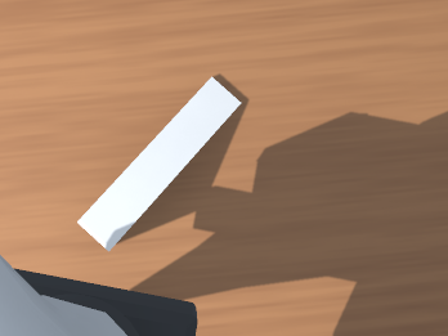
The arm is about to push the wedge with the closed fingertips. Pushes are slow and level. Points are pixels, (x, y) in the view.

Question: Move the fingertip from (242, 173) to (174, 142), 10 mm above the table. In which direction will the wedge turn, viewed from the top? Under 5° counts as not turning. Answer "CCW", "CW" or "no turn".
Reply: CCW
